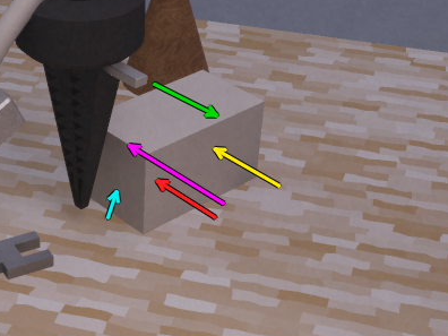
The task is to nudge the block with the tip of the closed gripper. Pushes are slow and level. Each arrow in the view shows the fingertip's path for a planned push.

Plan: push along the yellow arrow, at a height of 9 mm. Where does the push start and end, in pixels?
From (278, 185) to (215, 149)

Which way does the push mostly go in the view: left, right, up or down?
left

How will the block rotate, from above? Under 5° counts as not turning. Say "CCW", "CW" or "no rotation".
CCW
